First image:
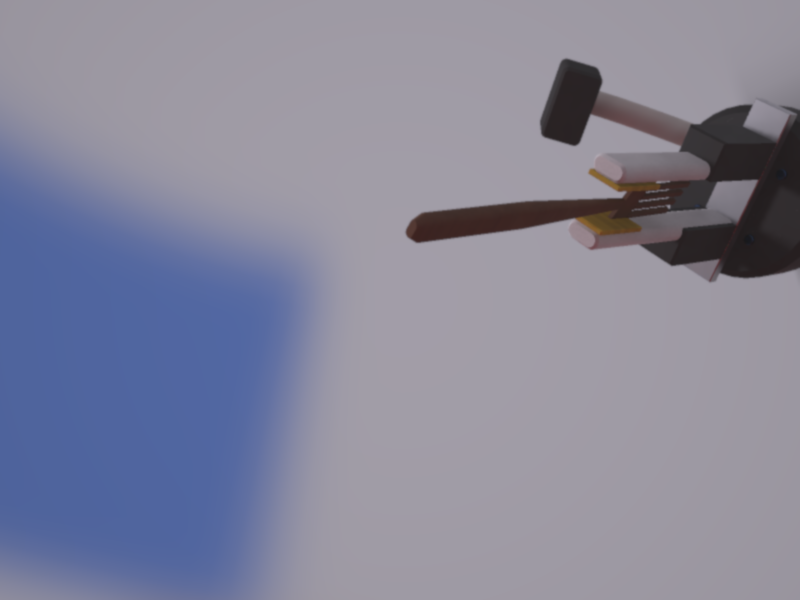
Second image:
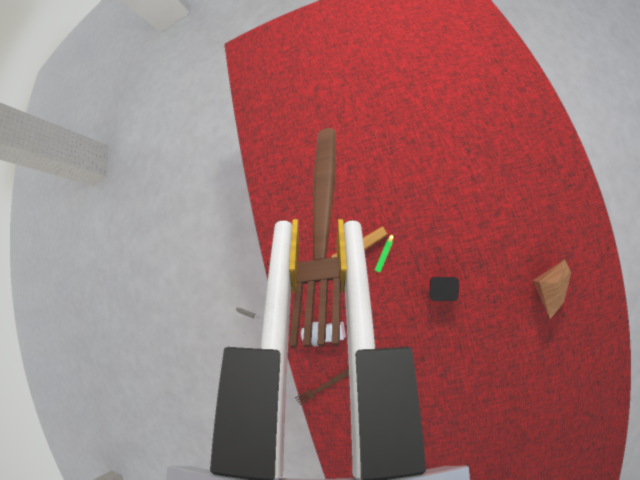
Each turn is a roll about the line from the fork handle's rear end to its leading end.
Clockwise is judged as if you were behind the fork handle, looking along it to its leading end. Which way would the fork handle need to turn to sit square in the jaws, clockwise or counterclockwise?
clockwise
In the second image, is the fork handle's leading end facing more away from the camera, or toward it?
away
